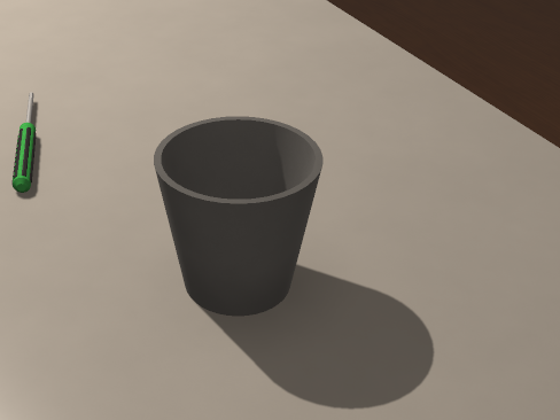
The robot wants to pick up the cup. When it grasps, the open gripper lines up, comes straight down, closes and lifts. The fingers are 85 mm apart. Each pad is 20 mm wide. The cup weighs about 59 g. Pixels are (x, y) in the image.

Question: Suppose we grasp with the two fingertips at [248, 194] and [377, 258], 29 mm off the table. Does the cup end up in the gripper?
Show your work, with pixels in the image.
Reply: Way in: a finger hits the cup at [238, 120].
Answer: No
